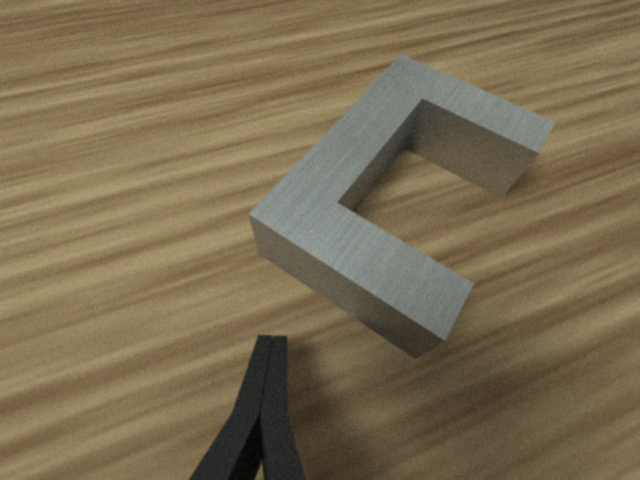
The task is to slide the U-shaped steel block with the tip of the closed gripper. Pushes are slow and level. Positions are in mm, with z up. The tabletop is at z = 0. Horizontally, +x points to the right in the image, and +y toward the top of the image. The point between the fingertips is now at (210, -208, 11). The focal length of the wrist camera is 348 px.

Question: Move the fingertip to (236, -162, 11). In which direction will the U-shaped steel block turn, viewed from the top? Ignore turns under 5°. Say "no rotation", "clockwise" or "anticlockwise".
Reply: no rotation

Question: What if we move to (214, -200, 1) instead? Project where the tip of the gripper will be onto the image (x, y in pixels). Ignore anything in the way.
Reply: (288, 340)
